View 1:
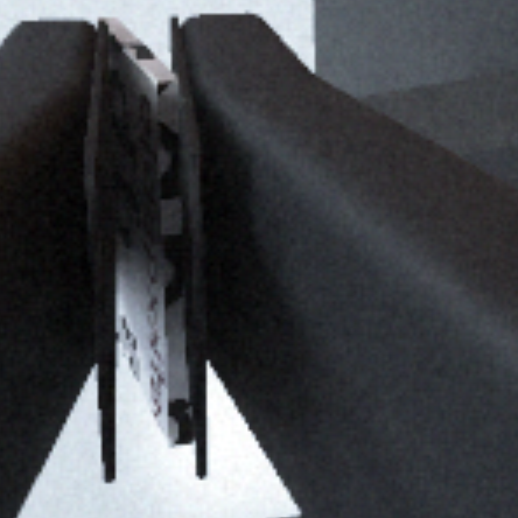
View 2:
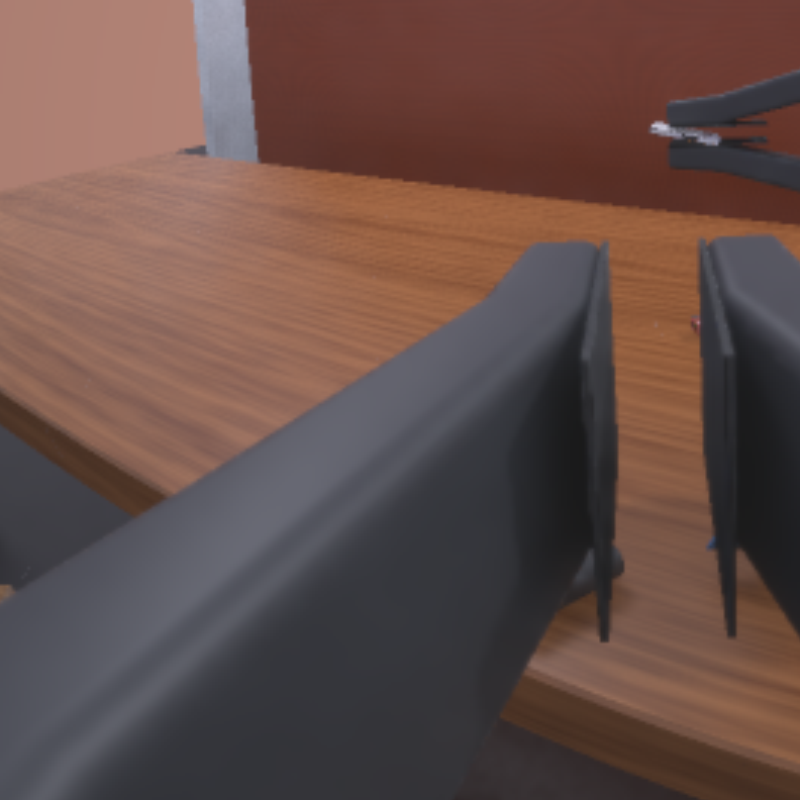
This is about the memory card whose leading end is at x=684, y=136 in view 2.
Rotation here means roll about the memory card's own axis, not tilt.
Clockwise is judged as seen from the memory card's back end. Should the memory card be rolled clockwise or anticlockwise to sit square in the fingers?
Clockwise
